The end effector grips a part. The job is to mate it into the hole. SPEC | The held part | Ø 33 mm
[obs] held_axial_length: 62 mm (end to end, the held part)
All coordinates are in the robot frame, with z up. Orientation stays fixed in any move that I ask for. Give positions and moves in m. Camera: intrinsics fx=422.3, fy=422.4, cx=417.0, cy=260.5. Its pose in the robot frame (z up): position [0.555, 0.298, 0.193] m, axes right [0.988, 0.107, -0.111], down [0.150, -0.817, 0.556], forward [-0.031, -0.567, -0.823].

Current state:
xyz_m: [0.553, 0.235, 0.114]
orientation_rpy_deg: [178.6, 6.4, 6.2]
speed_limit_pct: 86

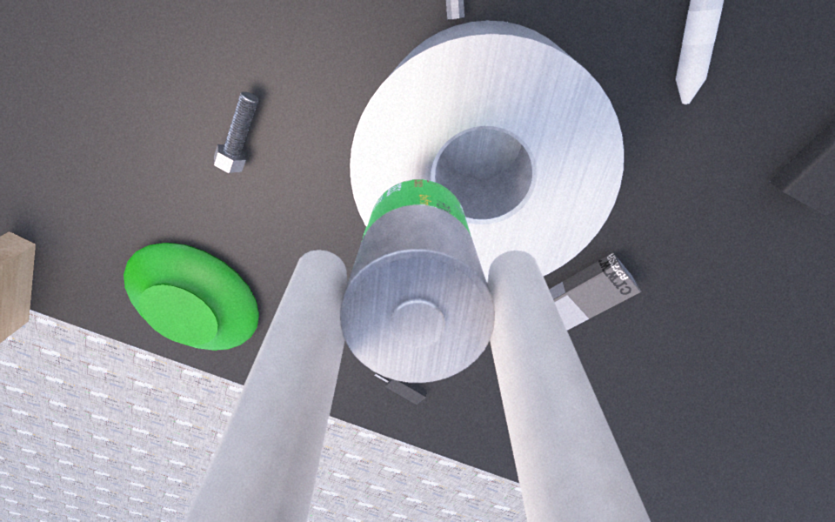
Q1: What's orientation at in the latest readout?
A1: [178.6, 6.4, 6.2]
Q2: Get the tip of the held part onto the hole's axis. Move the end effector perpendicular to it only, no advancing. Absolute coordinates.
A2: [0.574, 0.247, 0.114]
